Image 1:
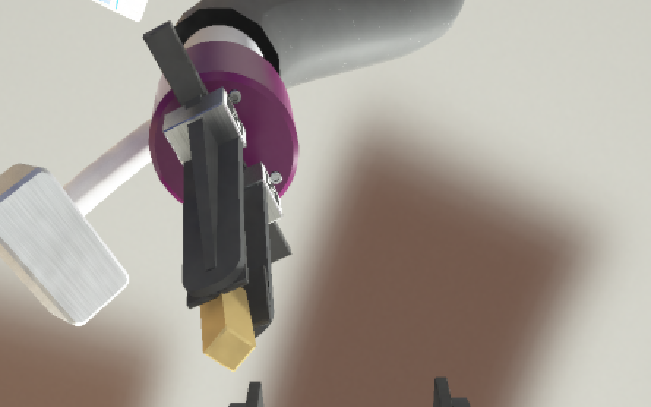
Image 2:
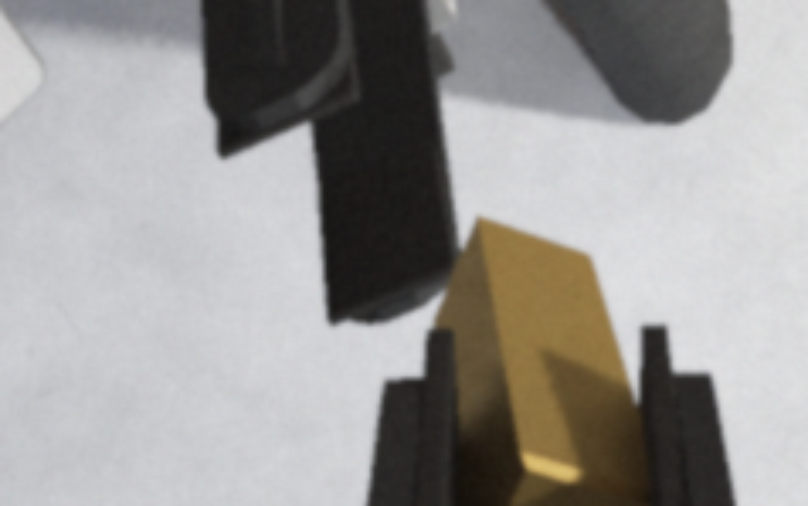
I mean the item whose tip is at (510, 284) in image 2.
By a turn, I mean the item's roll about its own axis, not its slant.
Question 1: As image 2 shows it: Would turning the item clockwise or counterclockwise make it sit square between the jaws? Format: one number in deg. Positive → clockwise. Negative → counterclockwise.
-24

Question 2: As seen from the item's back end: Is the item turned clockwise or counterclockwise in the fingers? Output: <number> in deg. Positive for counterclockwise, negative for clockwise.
-24

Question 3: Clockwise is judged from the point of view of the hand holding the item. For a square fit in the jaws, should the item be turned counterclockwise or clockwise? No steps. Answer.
counterclockwise

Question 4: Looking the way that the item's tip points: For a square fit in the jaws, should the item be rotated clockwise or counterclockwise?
counterclockwise
